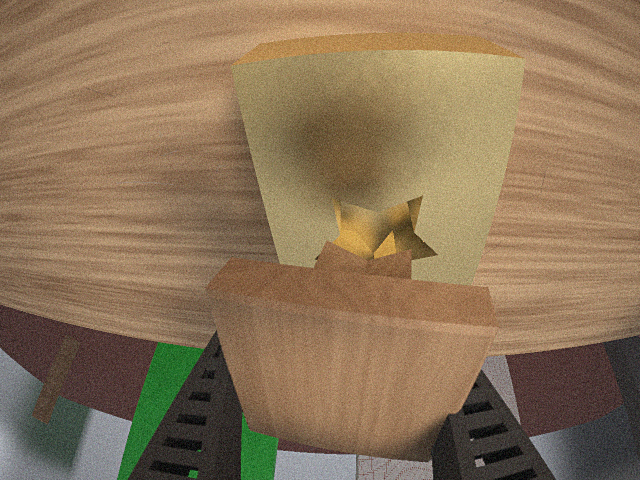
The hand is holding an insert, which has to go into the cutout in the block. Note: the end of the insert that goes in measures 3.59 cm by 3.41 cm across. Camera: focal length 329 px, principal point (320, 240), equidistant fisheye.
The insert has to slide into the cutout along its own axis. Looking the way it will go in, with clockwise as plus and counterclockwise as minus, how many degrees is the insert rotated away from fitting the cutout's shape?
+3°
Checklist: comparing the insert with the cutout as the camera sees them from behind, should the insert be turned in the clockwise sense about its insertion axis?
No
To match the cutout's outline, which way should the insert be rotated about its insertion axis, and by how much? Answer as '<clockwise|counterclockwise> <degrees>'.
counterclockwise 3
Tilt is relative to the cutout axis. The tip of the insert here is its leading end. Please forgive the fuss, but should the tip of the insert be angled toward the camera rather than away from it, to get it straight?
Yes
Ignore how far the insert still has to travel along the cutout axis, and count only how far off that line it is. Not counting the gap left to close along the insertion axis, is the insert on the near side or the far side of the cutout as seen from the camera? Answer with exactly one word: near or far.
near
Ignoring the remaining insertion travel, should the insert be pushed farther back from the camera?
Yes.
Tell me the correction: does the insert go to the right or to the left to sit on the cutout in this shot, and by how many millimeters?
To the right, 4.5 millimeters
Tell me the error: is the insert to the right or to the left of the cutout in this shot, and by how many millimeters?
To the left, 4.5 millimeters
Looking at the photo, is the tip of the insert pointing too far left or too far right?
It's pointing too far right.
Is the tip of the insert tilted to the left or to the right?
The tip is tilted to the right.
